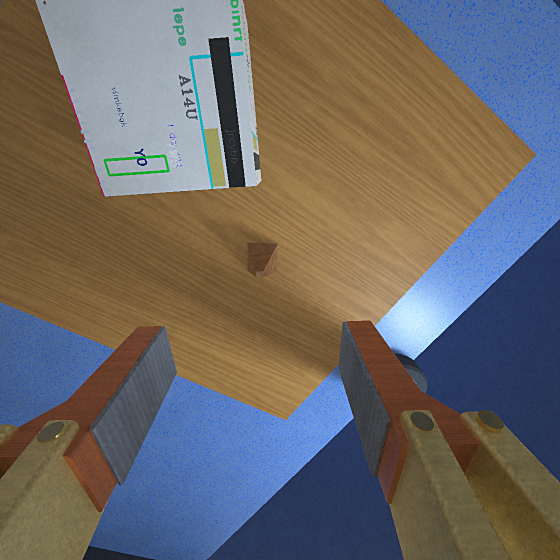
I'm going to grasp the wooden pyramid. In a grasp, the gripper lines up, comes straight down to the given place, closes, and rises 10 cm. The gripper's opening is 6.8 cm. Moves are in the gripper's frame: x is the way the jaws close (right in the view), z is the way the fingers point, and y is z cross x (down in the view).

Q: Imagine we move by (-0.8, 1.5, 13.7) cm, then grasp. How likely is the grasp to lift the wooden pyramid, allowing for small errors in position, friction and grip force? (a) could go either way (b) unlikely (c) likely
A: c

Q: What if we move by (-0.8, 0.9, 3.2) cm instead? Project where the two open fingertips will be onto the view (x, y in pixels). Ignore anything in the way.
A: (183, 323) and (310, 320)

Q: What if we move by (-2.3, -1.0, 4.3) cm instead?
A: (155, 284) and (280, 280)

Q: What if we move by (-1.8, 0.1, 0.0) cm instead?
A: (128, 352) and (296, 348)

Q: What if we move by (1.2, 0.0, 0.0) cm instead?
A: (201, 349) and (369, 344)

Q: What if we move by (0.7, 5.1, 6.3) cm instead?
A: (229, 347) and (324, 344)

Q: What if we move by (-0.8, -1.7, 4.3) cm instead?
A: (180, 270) and (308, 267)

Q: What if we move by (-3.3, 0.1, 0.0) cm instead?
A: (91, 354) and (259, 350)

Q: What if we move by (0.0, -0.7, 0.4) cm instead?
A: (171, 328) and (339, 324)
